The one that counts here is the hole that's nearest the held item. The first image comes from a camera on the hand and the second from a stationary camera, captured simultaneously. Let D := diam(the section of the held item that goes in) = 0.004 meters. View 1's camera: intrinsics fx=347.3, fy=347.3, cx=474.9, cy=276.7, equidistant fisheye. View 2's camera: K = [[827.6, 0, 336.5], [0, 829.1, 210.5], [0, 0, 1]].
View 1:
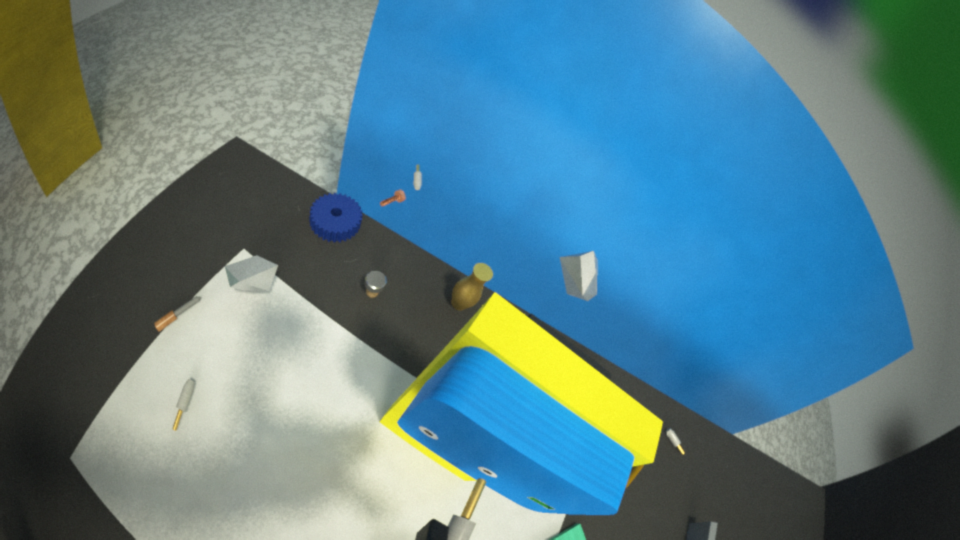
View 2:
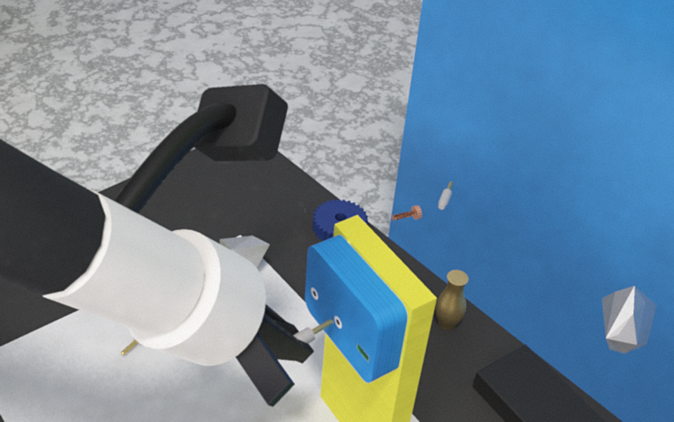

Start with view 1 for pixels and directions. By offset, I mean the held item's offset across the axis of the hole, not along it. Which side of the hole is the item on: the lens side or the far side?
the lens side

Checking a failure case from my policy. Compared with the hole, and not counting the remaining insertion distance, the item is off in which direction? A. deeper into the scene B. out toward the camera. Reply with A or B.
B

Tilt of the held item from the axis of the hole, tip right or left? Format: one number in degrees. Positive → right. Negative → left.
-6

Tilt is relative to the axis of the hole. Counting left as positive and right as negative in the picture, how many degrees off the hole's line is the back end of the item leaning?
-6°
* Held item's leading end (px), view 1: [482, 479]
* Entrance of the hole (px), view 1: [487, 472]
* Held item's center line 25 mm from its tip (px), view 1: [457, 534]
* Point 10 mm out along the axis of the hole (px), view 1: [475, 492]
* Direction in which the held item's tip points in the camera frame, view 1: [0.38, -0.67, 0.64]
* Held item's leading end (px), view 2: [331, 321]
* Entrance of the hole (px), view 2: [338, 322]
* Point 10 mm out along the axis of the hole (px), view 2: [325, 328]
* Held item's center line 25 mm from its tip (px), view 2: [302, 338]
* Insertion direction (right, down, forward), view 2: [0.83, -0.33, 0.44]
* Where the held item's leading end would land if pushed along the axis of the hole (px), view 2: [337, 318]
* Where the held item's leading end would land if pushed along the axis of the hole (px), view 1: [487, 470]
